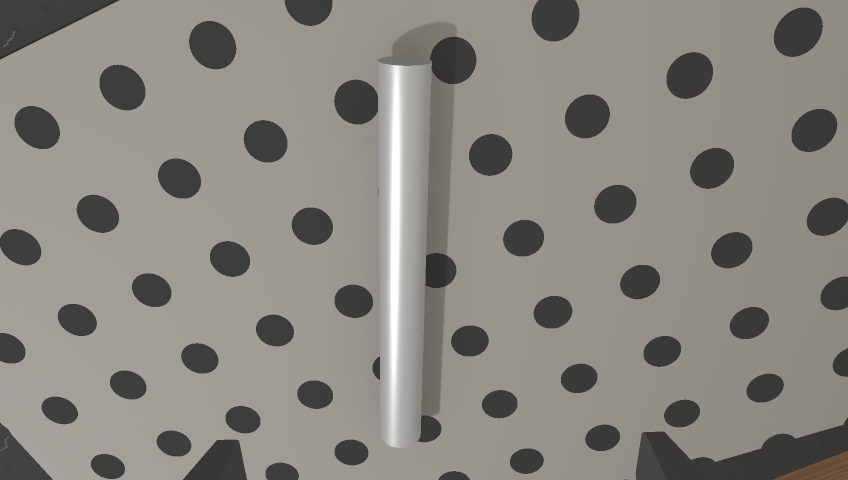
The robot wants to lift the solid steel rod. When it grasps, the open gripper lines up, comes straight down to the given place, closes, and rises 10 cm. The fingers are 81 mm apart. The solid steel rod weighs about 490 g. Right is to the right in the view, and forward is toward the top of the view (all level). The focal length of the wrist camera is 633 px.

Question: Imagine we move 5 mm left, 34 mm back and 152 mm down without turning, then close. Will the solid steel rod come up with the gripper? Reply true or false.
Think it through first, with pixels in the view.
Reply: Open fingertips: (331, 262) and (513, 257)
Their height above the table: 10 mm
Way in: clear.
The fingers overlap it by 11 mm from their tips.
Width at the pads: 20 mm
Once gripped, the pads press on it head-on.
Weight: about 490 g
Center of mass: (402, 273), 7 mm horizontally from the middle of where it's gripped
The pads can hold that.
Answer: true

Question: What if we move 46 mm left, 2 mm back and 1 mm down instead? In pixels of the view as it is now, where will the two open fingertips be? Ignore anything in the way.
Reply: (24, 462) and (412, 455)

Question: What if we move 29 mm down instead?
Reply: (273, 373) and (603, 366)

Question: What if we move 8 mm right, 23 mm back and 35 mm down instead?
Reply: (317, 427) and (618, 422)

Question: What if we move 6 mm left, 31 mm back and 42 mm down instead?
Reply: (272, 433) and (555, 427)

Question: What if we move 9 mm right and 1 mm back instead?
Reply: (287, 465) and (681, 458)
